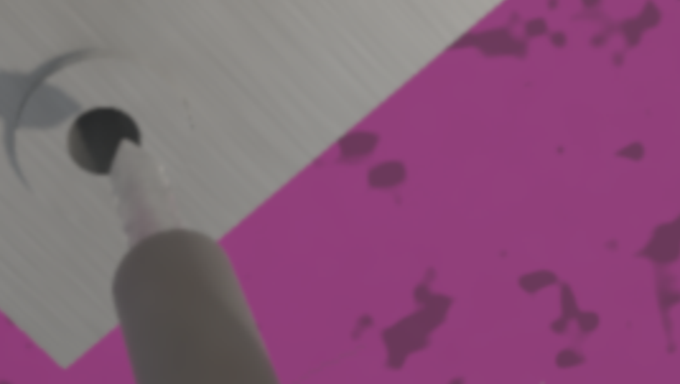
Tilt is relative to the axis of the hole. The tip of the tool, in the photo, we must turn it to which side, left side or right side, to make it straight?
right

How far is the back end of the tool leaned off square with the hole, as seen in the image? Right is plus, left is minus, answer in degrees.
7.4°

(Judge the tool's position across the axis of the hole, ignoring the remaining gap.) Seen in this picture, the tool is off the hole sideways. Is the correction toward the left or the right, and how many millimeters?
Toward the left, 2.2 mm

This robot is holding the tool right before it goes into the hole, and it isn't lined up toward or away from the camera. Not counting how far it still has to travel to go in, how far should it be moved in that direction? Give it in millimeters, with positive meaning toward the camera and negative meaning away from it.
-3.6 mm

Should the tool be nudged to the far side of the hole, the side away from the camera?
Yes

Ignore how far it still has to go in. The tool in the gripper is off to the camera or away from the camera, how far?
To the camera, 3.6 mm.
